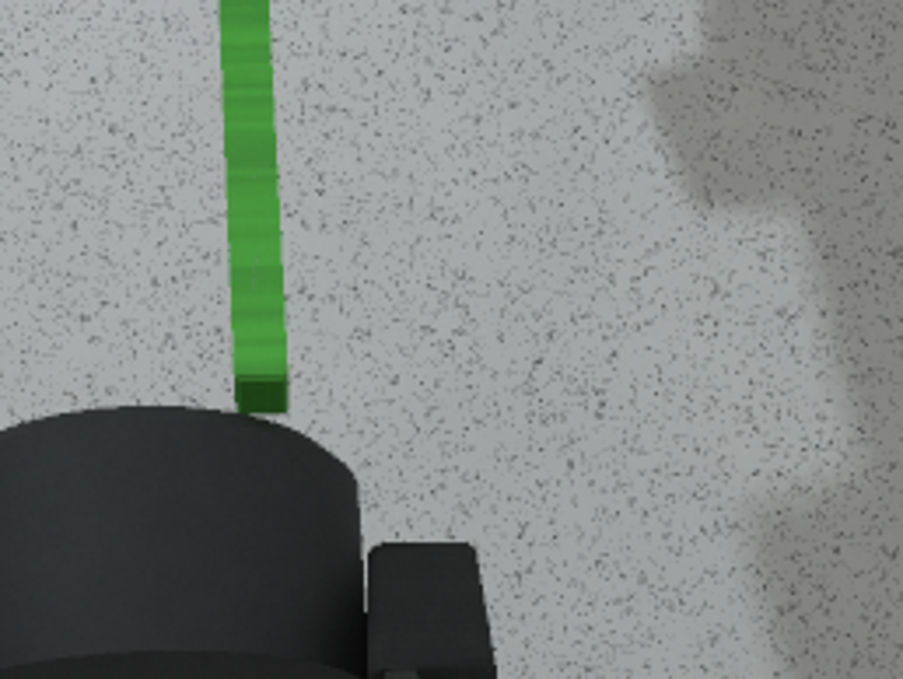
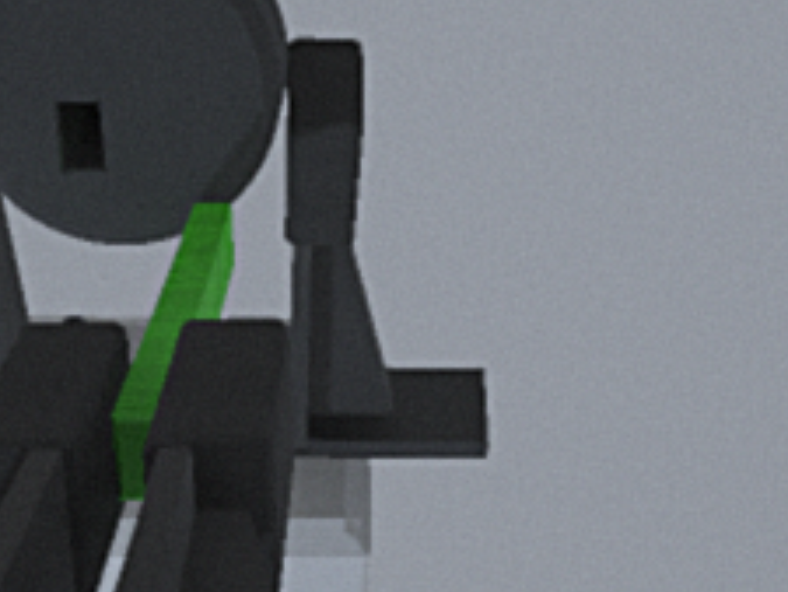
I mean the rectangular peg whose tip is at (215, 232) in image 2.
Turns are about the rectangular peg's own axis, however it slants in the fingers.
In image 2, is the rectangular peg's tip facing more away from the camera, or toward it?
away
